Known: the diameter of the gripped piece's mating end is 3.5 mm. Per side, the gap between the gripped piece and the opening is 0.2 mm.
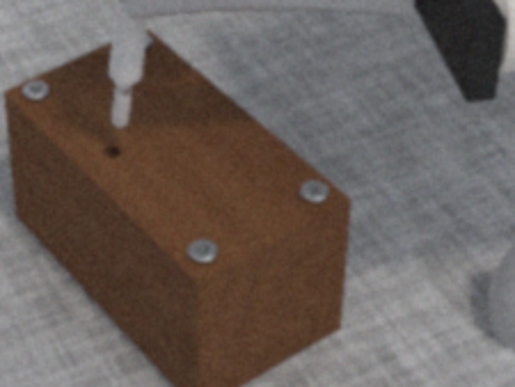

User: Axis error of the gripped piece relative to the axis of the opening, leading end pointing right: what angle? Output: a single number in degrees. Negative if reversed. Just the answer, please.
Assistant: -7

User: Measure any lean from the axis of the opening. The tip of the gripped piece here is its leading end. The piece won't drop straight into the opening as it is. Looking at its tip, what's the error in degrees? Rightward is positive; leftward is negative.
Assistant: -7°

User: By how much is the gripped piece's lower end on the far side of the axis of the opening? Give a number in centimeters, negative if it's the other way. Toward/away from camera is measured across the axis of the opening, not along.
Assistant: 0.02

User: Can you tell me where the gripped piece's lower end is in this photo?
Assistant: (119, 122)

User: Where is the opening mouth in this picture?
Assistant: (112, 151)

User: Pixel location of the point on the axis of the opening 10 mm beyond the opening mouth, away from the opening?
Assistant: (110, 117)

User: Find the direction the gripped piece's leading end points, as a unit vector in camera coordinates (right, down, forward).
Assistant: [-0.05, 0.79, 0.61]

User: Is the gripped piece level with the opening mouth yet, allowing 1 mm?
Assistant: No

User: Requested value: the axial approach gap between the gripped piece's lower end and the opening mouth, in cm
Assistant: 0.84 cm

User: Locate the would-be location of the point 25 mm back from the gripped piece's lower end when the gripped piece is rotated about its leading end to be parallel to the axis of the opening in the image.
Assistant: (115, 32)

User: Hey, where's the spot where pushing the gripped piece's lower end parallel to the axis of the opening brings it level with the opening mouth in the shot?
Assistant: (120, 150)

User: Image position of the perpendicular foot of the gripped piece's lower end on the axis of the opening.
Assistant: (110, 122)
